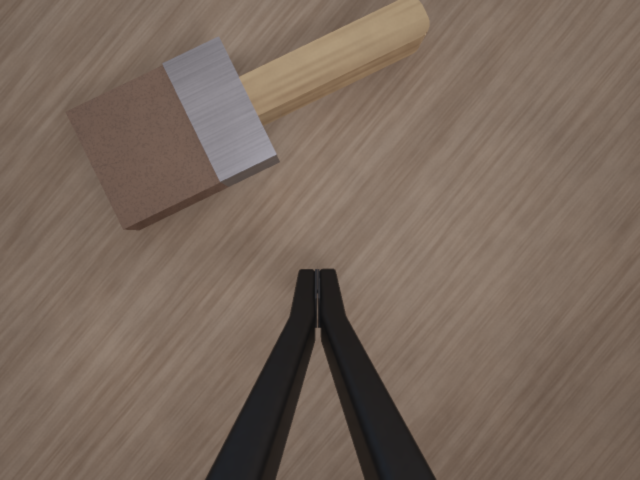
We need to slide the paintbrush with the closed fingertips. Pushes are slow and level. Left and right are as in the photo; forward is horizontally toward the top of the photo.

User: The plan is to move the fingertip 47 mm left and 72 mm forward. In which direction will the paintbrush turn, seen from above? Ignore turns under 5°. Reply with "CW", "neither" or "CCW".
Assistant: CW

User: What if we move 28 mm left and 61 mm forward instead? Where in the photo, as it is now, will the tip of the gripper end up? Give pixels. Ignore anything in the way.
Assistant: (253, 143)

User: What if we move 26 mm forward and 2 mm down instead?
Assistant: (317, 223)

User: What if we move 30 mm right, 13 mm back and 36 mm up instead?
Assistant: (409, 338)

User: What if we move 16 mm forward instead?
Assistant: (317, 246)

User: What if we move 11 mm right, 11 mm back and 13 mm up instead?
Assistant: (344, 314)
